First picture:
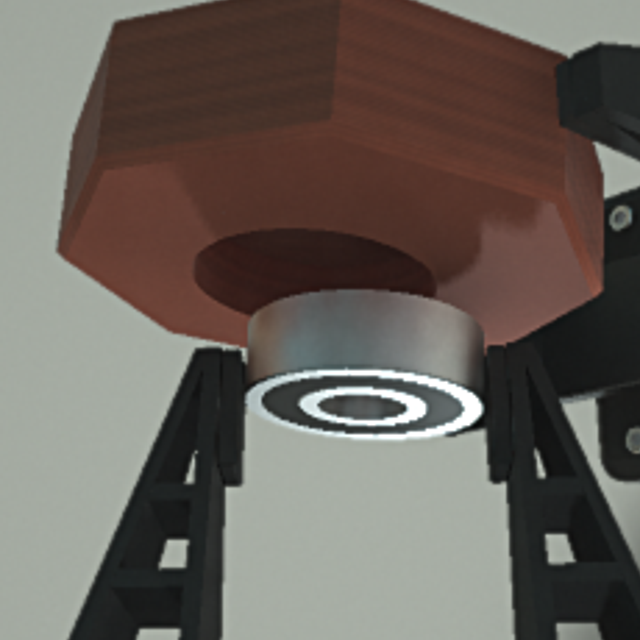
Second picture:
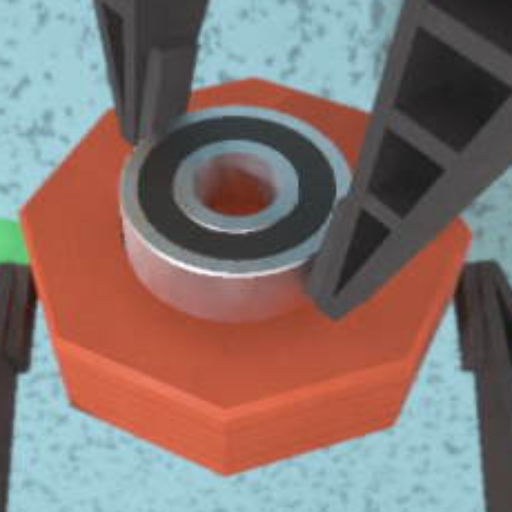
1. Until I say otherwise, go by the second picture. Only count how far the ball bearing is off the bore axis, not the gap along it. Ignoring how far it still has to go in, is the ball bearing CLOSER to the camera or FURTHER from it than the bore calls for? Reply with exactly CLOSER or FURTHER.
CLOSER

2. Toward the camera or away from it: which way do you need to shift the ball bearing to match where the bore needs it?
Away

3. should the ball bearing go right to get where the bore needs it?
no
